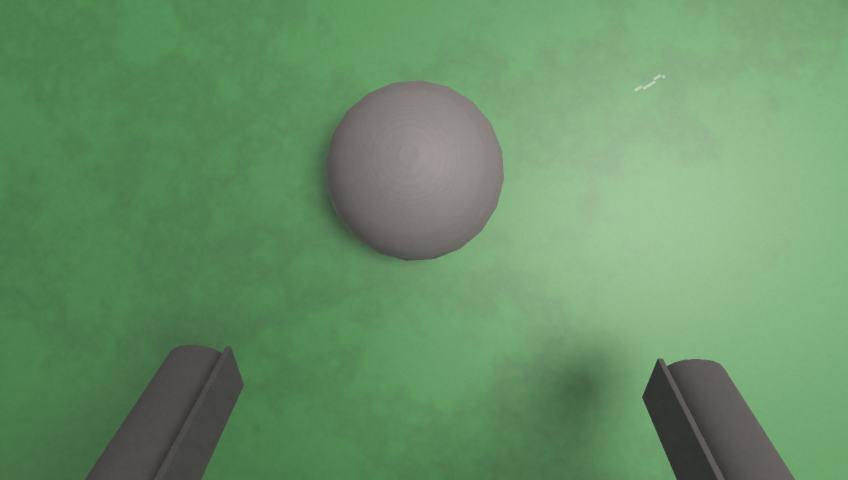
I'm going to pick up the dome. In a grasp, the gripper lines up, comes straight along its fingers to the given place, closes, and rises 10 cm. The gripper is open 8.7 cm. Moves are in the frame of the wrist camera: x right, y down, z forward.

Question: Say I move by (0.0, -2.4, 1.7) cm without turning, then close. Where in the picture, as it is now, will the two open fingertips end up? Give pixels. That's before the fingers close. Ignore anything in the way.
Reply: (265, 250) and (615, 257)

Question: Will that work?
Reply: No.

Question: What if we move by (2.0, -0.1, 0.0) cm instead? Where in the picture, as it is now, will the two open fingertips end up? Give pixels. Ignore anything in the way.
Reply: (330, 363) and (744, 375)

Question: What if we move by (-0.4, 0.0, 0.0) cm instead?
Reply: (219, 365) and (629, 377)

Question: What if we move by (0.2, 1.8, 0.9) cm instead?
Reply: (262, 429) and (637, 442)

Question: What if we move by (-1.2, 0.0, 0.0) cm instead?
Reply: (184, 365) and (592, 377)

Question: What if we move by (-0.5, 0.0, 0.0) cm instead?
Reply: (216, 365) and (626, 377)
